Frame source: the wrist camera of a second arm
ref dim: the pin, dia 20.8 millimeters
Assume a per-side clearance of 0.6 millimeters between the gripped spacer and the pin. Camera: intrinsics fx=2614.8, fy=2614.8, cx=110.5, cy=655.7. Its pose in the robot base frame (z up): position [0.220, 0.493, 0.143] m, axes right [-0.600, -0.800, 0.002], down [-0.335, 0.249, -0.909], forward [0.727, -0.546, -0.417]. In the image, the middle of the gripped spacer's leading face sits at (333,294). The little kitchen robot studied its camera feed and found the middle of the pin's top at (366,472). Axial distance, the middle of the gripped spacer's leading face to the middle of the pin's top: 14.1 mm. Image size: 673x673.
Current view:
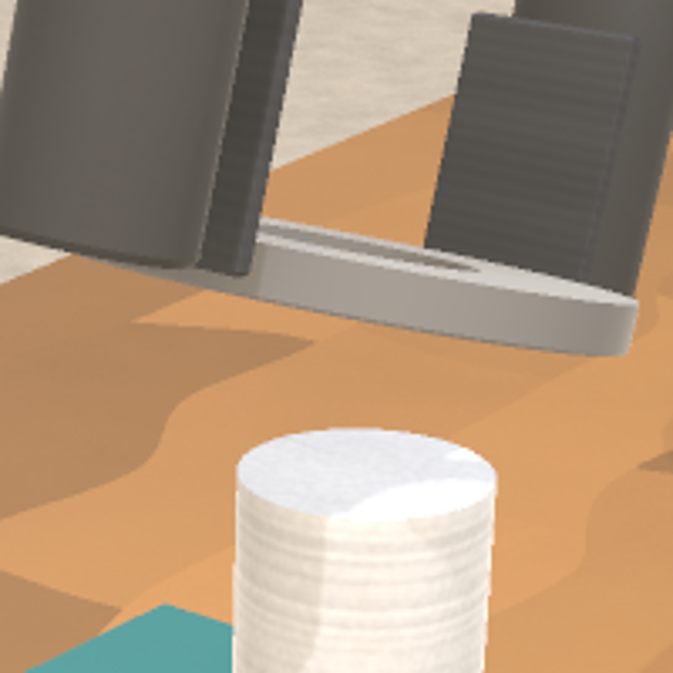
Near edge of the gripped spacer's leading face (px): (342,318)
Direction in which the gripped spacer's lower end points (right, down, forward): [-0.18, 0.96, 0.21]
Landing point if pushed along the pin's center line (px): (327,462)
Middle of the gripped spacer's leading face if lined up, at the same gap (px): (373,303)
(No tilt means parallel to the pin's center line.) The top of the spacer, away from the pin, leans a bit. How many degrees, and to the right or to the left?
9.3° to the right
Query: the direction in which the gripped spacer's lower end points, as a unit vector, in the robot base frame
[-0.06, 0.27, -0.96]
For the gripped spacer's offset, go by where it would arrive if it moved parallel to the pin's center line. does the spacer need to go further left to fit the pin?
no
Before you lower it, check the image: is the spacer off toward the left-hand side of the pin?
Yes
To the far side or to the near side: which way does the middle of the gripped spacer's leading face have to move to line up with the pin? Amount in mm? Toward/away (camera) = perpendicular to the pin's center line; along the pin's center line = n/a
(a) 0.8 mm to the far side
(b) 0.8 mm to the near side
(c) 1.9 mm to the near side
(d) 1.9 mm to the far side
c
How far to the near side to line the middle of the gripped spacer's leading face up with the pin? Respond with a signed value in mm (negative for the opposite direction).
1.9
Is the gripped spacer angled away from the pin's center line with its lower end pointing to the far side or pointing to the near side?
Near side
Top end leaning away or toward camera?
away
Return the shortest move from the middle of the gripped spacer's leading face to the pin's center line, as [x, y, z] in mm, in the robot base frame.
[-3.6, -1.0, 0.0]
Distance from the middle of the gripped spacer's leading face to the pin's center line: 3.7 mm
